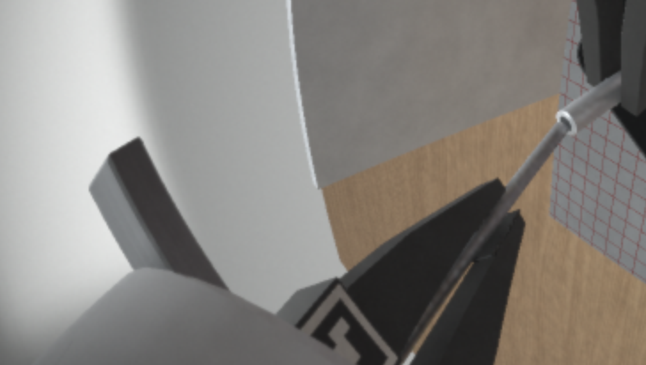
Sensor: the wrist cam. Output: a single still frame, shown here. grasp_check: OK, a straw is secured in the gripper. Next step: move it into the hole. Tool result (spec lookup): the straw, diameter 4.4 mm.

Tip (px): (561, 128)
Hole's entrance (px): (565, 123)
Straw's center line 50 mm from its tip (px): (464, 256)
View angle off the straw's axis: 49°
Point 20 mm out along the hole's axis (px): (513, 161)
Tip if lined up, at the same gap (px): (562, 126)
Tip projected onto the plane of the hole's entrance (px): (564, 125)
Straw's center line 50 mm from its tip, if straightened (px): (421, 230)
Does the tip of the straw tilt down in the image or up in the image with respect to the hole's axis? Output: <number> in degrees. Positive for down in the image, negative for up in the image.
-12
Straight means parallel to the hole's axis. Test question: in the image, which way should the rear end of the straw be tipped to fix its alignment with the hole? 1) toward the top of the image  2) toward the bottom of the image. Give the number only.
1
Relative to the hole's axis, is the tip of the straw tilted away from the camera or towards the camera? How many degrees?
Away, 14°
